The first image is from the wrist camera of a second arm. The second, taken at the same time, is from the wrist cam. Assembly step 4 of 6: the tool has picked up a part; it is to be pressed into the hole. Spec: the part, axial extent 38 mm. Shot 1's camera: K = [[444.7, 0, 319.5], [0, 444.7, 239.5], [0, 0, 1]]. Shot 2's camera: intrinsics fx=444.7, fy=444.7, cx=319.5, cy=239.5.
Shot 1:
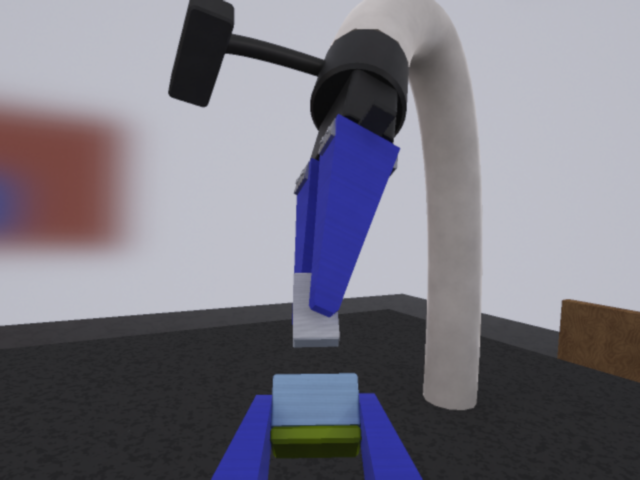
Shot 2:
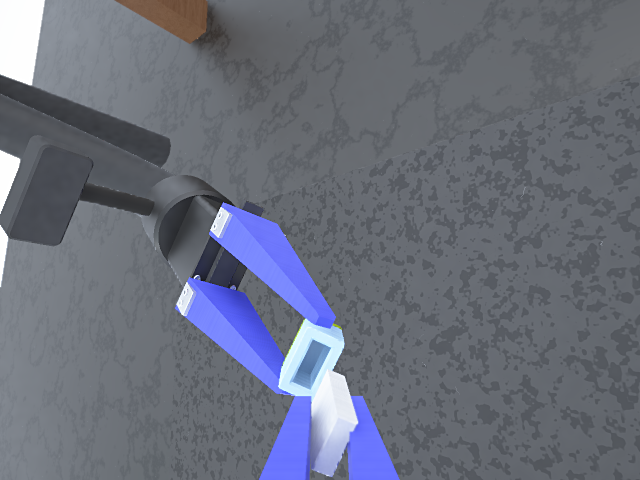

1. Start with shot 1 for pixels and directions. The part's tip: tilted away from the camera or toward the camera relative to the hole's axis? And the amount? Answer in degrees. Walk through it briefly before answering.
Tip at (316, 343)
10 mm back along its center line: (315, 323)
If it were straight, that would be at (315, 323)
The difference has a component of 0.4 px away from the camera
At about 1.16 px/mm, that's 0.4 / 1.16 = 0.3 mm
Its tail end leans asin(0.3 / 10) = 2° that way, so its tip points toward the camera
Answer: 2° toward
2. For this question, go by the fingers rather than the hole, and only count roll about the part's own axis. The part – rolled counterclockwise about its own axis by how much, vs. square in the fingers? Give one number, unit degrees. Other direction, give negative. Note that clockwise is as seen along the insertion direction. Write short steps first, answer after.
Across its tip, its midline runs from (294, 343) to (337, 342)
Square in the fingers, that would run from (296, 338) to (335, 347)
So it's rolled about 25° clockwise
Answer: -25
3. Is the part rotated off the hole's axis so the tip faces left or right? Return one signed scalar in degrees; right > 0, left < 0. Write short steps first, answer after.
Tip at (316, 343)
10 mm back along its center line: (315, 323)
If it were straight, that would be at (315, 323)
The difference has a component of 0.4 px left
At about 2.19 px/mm, that's 0.4 / 2.19 = 0.2 mm
Its tail end leans asin(0.2 / 10) = 1° that way, so its tip points right
Answer: 1
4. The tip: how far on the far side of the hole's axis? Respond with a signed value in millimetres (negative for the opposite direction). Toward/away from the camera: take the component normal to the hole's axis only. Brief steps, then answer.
Shot 1: tip at (316, 343), hole at (315, 384)
Shot 2: tip at (325, 394), hole at (311, 365)
Let g be the gap along the axis, d the offset away from shot 1's camera, and s the offset to the right in shot 1
s ≈ 0.5 mm
In shot 1 it looks 17.3 mm out along the axis: 0.91 g - 0.41 d = 17.3
In shot 2 it looks 5.5 mm across the axis (right is positive): 0.9 d - 0.44 s = 5.5
Solving: g = 21.9 mm, d = 6.4 mm
Answer: 6.4
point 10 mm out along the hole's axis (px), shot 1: (315, 361)
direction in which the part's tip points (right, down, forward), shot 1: [0.04, 0.72, -0.70]
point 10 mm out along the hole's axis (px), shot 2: (311, 374)
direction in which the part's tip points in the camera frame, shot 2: [-0.07, -0.11, 0.99]
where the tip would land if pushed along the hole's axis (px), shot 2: (323, 372)
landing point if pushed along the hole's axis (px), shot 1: (316, 390)
